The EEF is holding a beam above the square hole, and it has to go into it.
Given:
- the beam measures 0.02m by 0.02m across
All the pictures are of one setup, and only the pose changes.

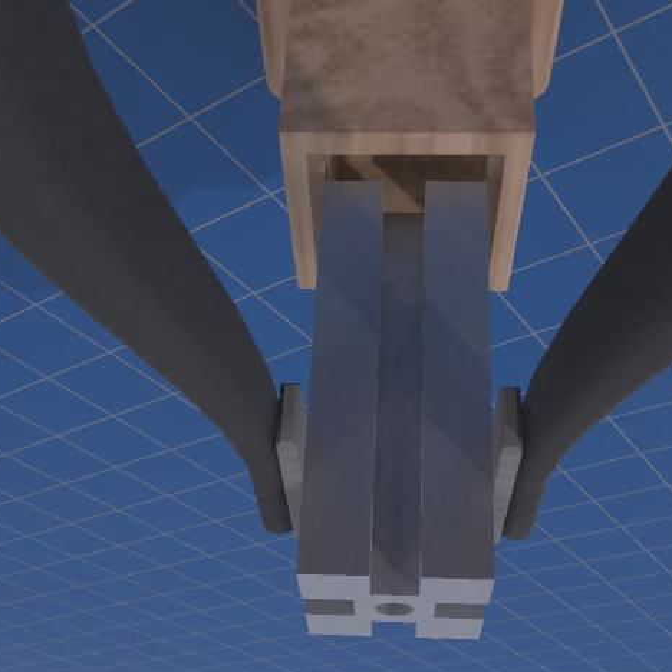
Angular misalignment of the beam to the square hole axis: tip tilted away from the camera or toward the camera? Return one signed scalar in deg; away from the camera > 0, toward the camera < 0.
0.0
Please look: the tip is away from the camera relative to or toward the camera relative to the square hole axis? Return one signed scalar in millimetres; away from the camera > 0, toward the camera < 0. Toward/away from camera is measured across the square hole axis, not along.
0.0
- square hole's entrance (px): [403, 221]
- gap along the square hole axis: 2.2 mm

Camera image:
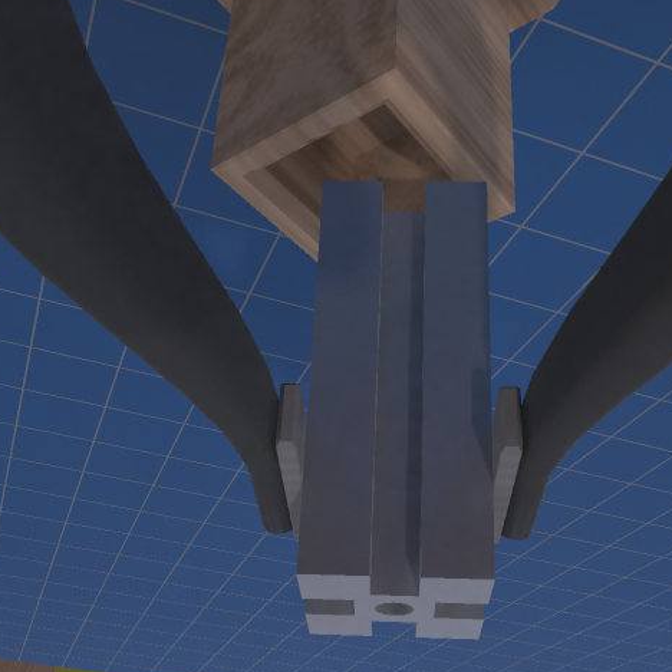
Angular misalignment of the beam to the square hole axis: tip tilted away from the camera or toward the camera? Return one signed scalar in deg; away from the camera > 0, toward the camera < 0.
0.0
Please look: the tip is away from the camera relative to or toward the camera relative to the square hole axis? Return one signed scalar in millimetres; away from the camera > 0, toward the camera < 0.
-3.9
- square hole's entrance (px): [365, 192]
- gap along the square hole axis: 10.4 mm

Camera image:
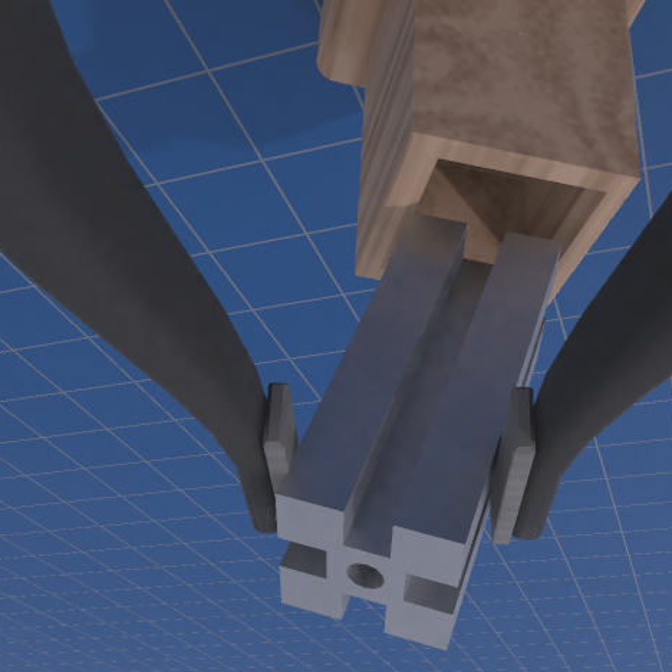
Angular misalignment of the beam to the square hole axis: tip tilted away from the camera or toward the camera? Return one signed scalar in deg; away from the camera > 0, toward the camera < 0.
17.9
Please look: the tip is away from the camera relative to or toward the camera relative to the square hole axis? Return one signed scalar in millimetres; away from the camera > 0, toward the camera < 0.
2.9
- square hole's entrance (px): [486, 232]
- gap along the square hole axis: 7.1 mm

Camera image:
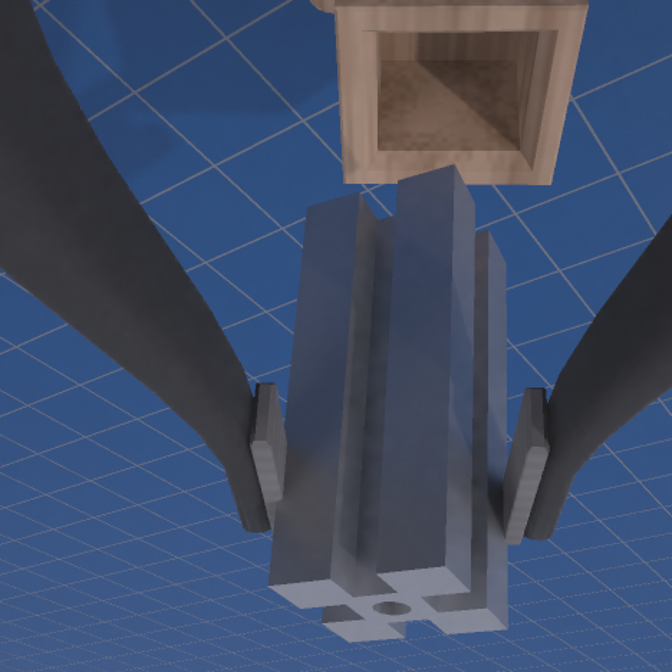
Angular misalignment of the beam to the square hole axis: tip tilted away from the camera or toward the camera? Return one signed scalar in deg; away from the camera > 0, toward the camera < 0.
0.4
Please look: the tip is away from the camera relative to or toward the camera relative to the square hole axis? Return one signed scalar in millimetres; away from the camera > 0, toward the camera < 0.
5.0
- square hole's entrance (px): [452, 106]
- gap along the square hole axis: 17.6 mm

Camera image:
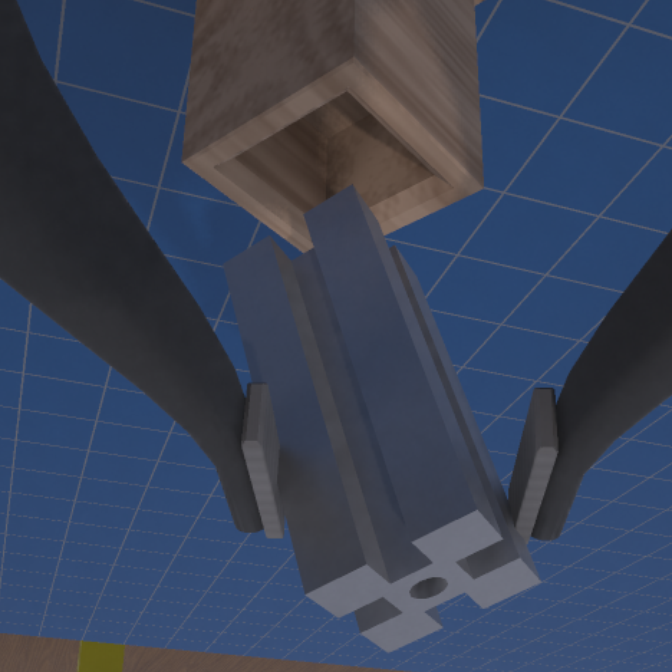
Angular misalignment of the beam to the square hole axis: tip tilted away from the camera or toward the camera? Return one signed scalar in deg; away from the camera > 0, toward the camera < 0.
13.1
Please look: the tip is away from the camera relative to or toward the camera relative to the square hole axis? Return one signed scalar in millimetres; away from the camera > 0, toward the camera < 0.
1.3
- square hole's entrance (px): [334, 177]
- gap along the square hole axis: 14.9 mm

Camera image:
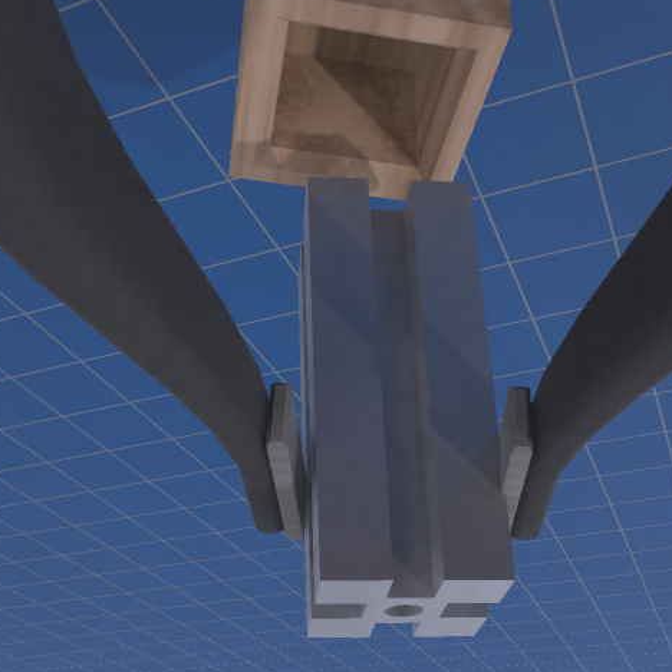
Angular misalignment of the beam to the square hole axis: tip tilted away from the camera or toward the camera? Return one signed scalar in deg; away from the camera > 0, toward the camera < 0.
-0.8
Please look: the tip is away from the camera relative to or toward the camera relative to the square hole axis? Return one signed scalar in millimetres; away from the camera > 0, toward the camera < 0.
9.7
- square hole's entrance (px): [357, 111]
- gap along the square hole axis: 11.2 mm

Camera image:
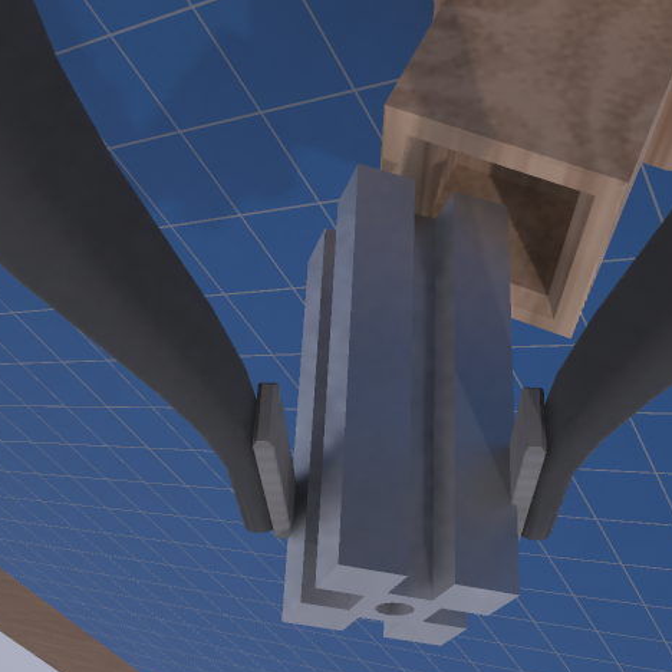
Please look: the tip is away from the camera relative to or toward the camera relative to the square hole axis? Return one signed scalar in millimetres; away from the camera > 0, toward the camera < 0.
2.2
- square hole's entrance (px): [484, 233]
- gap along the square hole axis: 4.5 mm

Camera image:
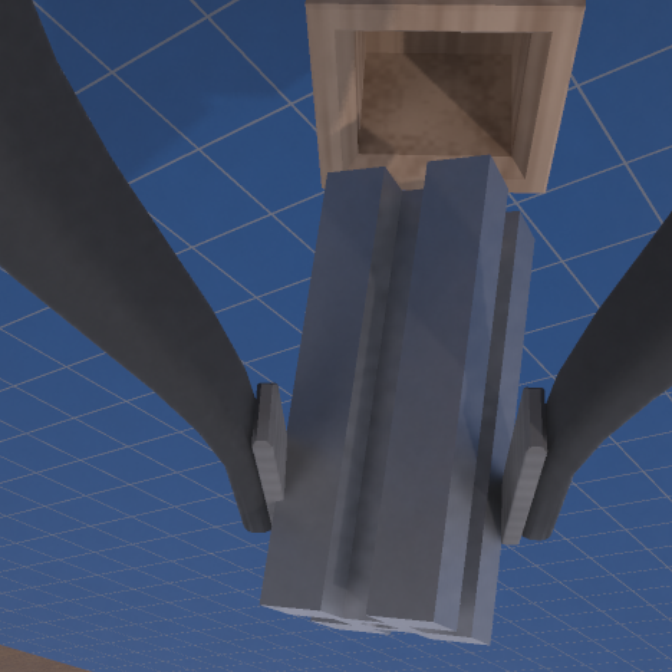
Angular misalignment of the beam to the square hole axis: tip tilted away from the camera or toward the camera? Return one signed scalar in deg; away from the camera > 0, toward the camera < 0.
-10.4
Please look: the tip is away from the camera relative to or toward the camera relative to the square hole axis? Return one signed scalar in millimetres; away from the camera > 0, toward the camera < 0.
4.4
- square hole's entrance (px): [437, 110]
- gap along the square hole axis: 11.1 mm
